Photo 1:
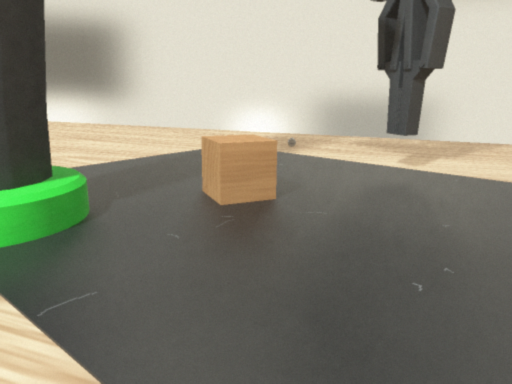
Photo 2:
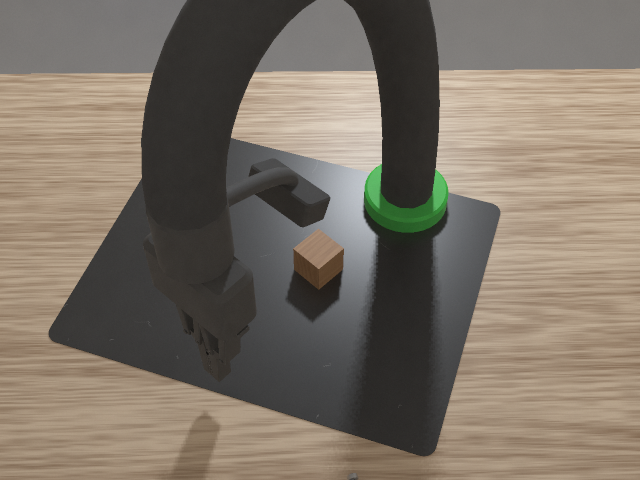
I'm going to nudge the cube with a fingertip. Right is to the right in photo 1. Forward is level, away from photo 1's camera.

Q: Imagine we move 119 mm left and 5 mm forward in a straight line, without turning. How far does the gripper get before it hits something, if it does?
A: All the way
